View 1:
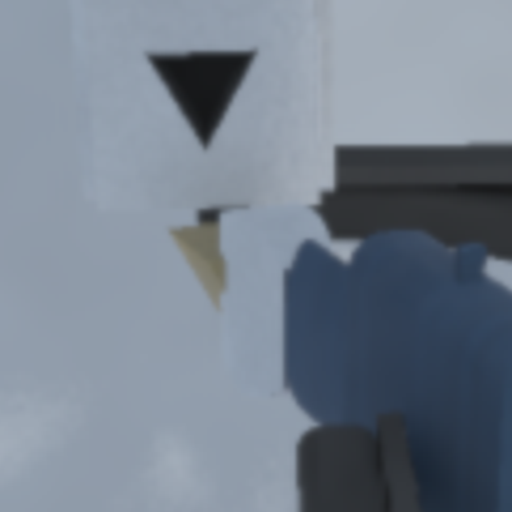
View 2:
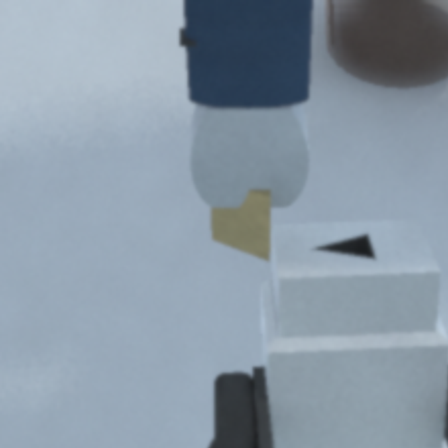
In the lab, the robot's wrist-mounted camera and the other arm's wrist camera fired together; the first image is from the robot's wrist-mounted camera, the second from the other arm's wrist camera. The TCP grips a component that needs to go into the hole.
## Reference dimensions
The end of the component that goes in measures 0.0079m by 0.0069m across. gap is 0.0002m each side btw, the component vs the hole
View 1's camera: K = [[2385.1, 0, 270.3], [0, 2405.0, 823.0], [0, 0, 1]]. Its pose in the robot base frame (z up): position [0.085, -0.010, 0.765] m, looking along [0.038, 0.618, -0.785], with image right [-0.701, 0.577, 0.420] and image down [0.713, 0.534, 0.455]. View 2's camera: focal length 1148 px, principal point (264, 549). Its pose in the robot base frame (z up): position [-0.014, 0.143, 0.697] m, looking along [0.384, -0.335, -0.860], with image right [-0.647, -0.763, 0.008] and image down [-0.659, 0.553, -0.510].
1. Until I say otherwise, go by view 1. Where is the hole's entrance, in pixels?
(203, 85)
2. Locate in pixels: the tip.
(214, 251)
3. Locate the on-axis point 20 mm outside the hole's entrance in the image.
(202, 163)
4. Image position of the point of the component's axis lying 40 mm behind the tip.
(433, 426)
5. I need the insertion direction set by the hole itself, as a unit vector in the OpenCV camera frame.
[-0.02, -0.52, 0.85]
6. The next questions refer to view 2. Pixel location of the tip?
(250, 240)
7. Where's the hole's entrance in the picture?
(351, 247)
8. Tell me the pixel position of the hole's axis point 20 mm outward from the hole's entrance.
(355, 71)
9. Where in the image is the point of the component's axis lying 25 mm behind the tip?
(248, 46)
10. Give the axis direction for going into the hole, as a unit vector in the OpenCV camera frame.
[0.03, 0.81, 0.59]
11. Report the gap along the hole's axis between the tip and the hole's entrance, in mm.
1.5 mm
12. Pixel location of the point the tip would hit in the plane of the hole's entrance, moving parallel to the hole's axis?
(250, 252)
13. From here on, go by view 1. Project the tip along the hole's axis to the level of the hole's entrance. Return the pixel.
(214, 245)
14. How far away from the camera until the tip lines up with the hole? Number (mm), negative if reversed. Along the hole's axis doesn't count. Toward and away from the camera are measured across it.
-12.1
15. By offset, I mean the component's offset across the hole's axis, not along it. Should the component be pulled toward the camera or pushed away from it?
pulled
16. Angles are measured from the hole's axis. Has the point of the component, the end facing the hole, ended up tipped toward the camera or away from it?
Away from it
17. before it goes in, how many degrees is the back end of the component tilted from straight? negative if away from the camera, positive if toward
+2°
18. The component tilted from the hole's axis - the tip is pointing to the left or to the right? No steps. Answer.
left
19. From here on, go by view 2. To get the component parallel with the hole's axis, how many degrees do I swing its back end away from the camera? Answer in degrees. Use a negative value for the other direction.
+20
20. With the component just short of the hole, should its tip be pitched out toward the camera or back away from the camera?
Out toward the camera
